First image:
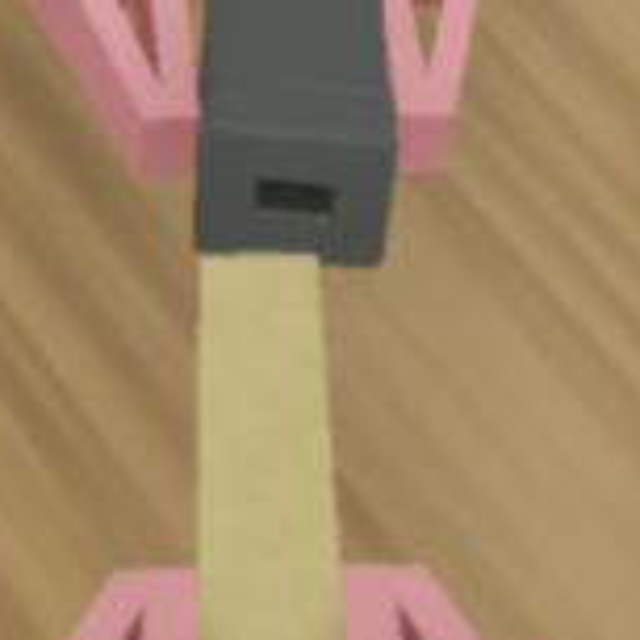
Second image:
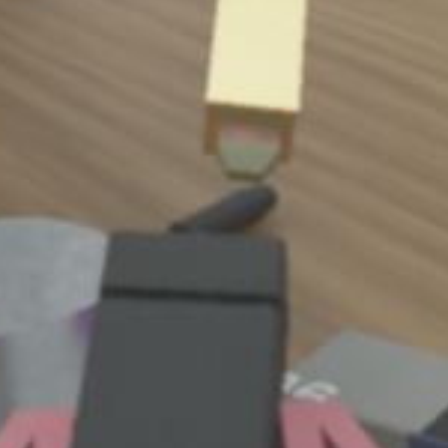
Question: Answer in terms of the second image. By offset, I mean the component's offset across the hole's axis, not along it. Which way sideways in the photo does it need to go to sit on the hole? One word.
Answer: left
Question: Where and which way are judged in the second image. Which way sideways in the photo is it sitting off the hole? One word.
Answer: right
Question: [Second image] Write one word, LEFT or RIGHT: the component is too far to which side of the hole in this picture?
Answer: RIGHT
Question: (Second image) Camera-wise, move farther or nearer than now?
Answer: Farther
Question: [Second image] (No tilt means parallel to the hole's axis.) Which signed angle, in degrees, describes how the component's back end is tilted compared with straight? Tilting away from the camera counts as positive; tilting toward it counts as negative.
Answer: -3°
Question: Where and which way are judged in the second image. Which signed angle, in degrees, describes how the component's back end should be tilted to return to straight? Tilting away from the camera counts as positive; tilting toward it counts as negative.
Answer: +3°
